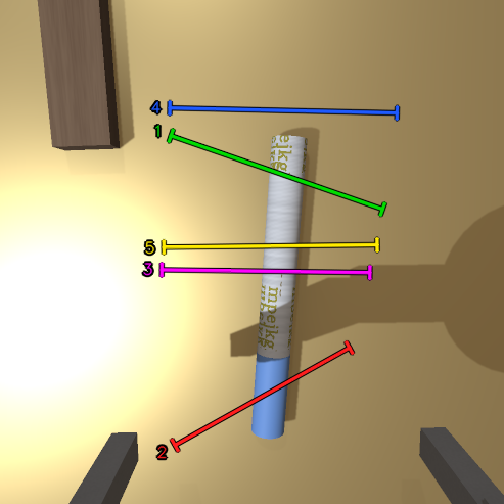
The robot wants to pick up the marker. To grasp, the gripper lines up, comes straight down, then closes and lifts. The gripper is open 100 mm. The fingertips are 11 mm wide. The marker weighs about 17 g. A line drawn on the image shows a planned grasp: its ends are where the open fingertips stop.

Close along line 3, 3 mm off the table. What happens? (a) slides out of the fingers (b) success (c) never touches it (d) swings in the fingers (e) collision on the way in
b
